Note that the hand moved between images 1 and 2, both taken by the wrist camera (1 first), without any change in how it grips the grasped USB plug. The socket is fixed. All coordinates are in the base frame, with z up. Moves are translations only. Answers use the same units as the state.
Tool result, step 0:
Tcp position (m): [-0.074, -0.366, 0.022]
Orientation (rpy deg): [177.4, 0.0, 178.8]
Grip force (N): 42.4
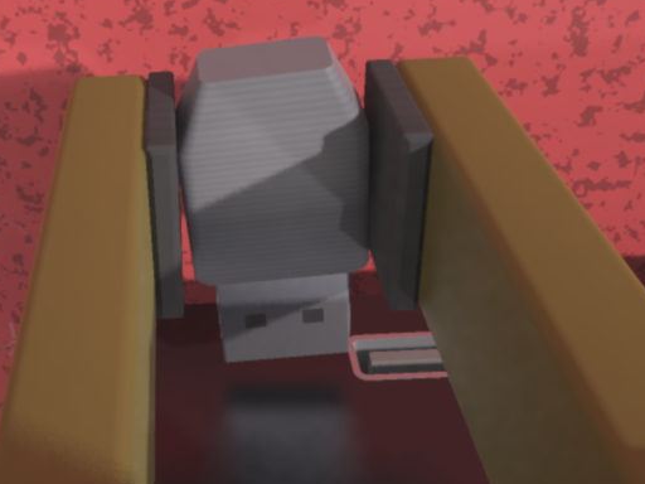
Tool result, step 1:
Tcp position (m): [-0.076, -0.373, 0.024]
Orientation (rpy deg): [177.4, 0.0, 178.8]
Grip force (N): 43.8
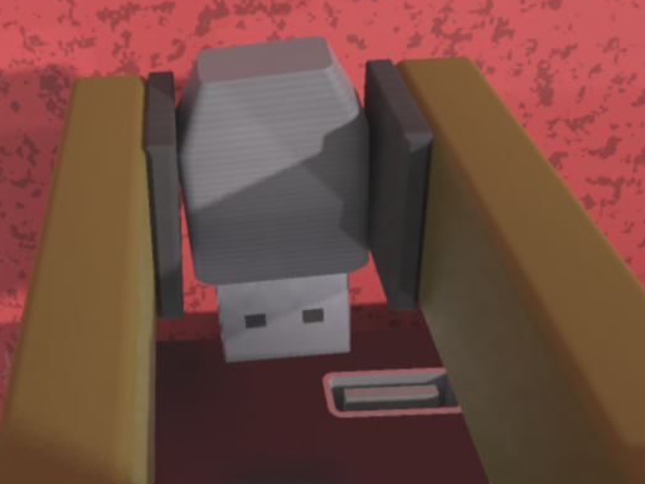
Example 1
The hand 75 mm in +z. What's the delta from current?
[0.000, 0.000, 0.075]
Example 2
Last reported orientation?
[177.4, 0.0, 178.8]
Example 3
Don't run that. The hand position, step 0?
[-0.074, -0.366, 0.022]
